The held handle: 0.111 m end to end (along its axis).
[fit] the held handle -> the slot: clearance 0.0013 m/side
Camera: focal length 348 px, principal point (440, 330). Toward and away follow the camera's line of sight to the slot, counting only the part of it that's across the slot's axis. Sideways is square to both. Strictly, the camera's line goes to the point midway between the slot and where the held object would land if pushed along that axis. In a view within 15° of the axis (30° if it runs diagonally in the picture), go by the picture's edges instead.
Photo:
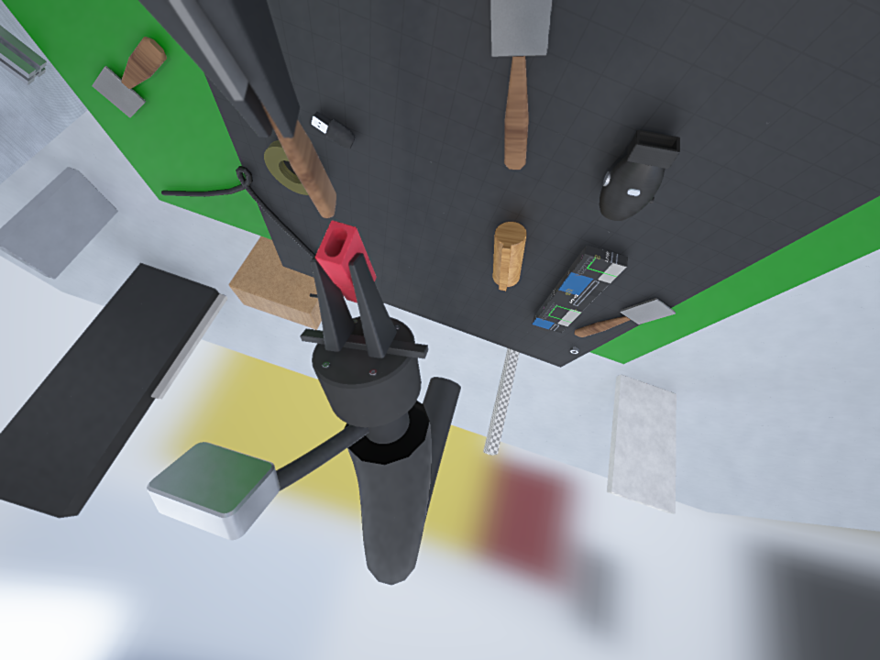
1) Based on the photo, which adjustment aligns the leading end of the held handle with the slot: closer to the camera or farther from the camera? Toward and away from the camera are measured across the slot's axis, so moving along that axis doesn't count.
Closer
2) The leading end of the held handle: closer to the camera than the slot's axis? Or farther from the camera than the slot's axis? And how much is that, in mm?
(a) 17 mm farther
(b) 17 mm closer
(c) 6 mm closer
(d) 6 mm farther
d
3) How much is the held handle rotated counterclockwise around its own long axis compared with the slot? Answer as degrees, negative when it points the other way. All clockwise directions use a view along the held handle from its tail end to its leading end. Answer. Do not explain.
14
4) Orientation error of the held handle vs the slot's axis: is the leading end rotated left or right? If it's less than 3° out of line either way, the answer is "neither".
neither
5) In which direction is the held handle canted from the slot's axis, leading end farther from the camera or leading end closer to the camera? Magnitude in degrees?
Closer, 1°
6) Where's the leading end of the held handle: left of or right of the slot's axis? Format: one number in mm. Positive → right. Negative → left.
6
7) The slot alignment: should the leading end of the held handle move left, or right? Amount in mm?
Left, 6 mm
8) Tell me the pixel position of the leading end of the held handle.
(331, 208)
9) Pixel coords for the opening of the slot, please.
(336, 242)
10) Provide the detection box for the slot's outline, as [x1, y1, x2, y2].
[324, 227, 347, 257]
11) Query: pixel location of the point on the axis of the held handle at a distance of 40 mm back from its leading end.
(296, 145)
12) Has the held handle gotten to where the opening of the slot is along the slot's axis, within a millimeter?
No
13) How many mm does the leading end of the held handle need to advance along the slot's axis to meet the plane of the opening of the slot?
19 mm
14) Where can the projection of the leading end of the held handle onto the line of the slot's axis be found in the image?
(325, 223)
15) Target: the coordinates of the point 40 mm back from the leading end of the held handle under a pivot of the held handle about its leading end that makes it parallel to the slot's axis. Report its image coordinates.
(300, 146)
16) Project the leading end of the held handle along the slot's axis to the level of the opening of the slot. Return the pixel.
(341, 229)
